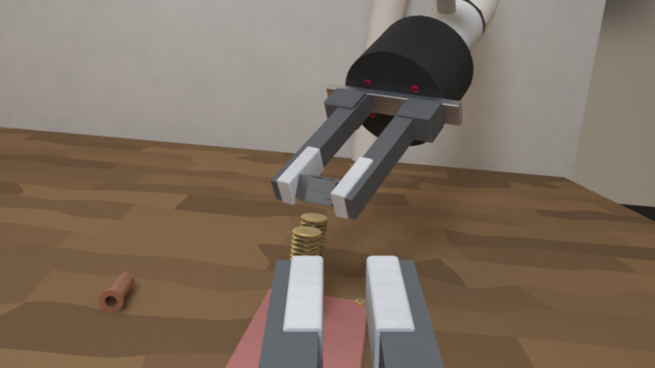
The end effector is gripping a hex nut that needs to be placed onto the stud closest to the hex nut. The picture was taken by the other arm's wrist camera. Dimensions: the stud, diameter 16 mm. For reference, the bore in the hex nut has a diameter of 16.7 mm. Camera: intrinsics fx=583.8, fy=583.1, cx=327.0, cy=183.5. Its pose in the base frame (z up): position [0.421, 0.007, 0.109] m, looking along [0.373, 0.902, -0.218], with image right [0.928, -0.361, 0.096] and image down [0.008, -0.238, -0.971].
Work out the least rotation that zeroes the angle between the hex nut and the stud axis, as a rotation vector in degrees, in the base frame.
[6, -7, 0]
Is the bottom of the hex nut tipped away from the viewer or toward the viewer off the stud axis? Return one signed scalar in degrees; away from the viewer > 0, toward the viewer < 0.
-8
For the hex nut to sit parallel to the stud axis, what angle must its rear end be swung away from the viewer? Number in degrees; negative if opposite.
-8
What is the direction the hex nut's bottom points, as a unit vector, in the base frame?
[-0.12, -0.10, -0.99]
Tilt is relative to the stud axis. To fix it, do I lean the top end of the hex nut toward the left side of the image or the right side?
Left side
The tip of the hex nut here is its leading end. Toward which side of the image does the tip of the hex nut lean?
Left
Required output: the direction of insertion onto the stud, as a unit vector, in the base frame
[0.00, 0.00, -1.00]
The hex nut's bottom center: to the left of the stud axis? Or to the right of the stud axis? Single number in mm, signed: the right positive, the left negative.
2.7
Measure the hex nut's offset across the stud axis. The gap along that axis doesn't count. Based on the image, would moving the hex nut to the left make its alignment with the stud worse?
No
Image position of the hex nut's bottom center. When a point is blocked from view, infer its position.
(320, 202)
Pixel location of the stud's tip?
(314, 216)
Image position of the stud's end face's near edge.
(314, 220)
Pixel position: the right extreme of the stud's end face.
(327, 217)
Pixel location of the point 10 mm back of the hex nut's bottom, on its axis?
(323, 184)
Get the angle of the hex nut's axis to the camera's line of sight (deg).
83
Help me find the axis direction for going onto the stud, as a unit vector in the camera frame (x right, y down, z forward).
[-0.10, 0.97, 0.22]
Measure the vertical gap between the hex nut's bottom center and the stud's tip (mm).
9.1
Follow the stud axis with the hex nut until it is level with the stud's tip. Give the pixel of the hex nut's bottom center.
(319, 217)
